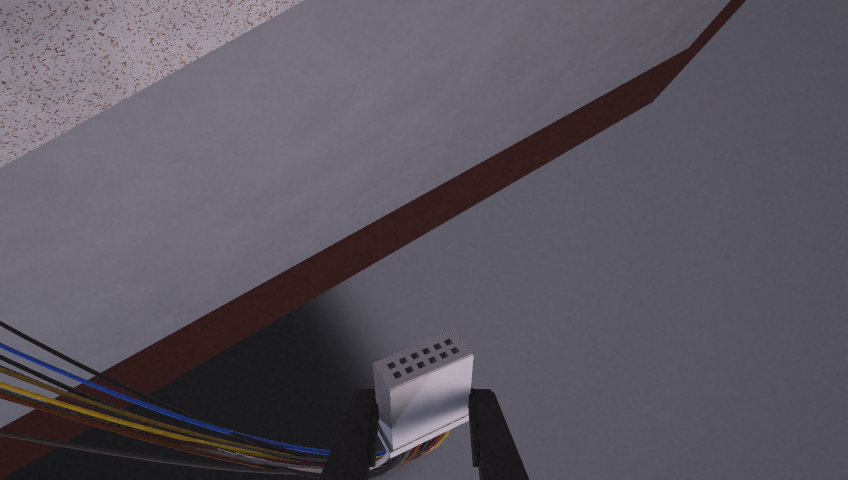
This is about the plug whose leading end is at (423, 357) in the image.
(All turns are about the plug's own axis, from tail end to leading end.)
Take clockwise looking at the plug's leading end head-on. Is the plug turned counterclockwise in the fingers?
Yes
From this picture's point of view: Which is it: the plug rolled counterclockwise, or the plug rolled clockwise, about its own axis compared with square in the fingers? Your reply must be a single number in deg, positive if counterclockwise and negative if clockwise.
29
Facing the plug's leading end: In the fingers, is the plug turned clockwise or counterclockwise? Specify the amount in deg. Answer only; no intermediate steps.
Counterclockwise, 29°
